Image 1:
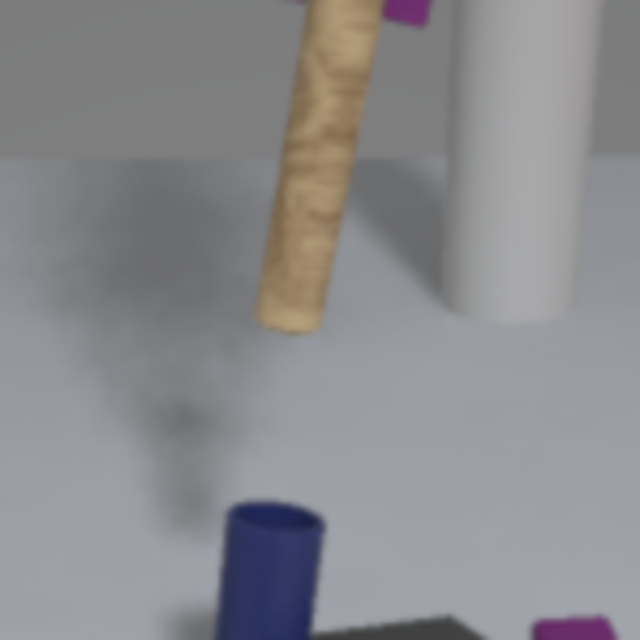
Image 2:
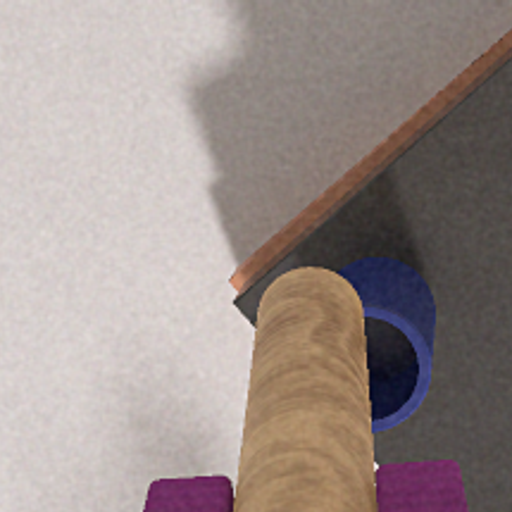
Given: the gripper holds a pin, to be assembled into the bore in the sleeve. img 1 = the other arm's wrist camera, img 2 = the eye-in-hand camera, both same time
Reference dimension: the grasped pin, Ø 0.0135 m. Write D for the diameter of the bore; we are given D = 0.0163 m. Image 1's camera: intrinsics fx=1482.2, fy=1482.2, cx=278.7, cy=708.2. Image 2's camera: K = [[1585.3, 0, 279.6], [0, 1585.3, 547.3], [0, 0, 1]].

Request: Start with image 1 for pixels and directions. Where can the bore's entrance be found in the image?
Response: (276, 516)
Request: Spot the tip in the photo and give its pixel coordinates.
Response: (286, 324)
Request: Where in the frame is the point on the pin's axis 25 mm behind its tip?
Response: (310, 195)
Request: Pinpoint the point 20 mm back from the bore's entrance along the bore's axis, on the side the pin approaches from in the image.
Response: (287, 417)
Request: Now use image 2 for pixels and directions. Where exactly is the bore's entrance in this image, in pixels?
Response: (364, 369)
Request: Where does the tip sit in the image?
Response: (310, 316)
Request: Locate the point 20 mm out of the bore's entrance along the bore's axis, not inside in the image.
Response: (356, 407)
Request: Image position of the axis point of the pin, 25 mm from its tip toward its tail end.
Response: (308, 384)
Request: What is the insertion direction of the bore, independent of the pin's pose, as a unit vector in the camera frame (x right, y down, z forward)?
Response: [0.11, -0.37, 0.92]
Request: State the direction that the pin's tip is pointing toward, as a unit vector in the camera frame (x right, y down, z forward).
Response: [0.03, -0.44, 0.90]
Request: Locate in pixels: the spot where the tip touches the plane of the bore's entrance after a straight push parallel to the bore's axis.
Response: (331, 262)
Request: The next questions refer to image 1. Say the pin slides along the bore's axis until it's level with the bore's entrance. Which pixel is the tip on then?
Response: (268, 489)
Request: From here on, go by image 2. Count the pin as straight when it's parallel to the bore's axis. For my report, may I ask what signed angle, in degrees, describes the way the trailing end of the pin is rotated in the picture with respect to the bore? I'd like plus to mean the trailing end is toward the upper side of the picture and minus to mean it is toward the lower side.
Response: -4.3°
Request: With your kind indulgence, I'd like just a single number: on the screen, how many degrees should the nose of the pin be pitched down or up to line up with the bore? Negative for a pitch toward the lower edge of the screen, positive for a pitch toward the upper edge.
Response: -4.3°
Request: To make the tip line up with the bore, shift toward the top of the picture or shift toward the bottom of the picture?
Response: Down
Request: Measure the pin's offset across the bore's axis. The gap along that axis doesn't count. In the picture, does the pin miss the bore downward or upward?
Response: It misses upward in the picture.
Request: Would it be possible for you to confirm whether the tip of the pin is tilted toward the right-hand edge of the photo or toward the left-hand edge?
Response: It is tilted toward the left-hand edge.
